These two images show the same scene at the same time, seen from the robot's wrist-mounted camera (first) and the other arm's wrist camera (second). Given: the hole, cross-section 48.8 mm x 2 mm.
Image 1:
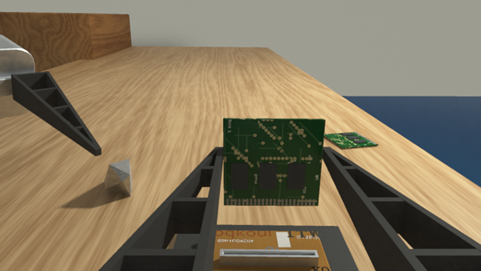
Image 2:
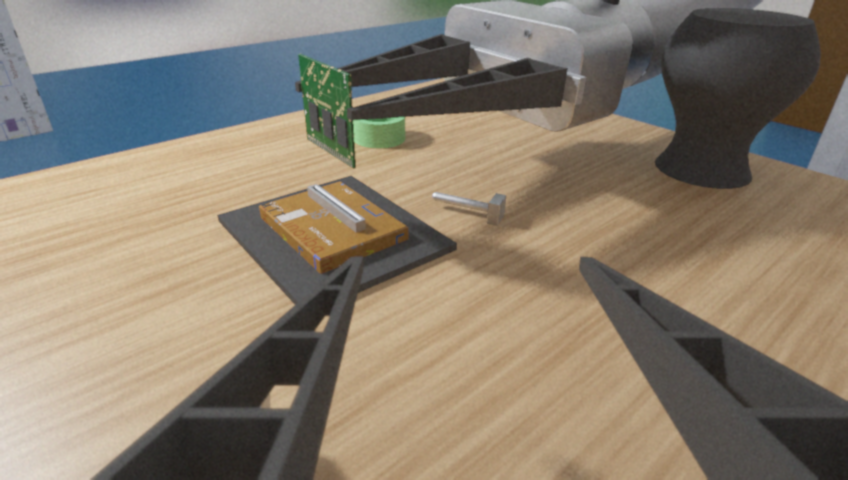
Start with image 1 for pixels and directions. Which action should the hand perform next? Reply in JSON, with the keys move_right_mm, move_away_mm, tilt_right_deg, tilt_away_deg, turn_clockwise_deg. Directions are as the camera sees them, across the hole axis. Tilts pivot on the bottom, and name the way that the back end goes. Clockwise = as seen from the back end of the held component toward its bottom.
{"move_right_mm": 0.1, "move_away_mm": -0.1, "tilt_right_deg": 0, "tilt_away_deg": 0, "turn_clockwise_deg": 0}
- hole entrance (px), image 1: [268, 253]
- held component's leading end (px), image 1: [270, 205]
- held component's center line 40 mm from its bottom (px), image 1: [273, 131]
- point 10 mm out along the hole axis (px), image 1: [269, 237]
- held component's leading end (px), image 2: [330, 153]
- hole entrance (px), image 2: [334, 202]
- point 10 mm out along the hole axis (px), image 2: [333, 185]
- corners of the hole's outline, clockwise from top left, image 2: [312, 187], [315, 186], [359, 218], [356, 219]
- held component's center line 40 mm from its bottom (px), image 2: [323, 76]
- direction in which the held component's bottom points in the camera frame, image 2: [-0.02, 0.85, 0.53]
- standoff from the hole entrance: 28.9 mm
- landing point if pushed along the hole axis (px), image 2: [334, 202]
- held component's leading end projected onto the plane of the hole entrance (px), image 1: [268, 252]
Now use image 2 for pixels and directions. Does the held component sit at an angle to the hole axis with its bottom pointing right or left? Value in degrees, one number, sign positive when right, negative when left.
-0.2
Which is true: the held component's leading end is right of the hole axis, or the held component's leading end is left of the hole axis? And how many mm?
left, 0.1 mm
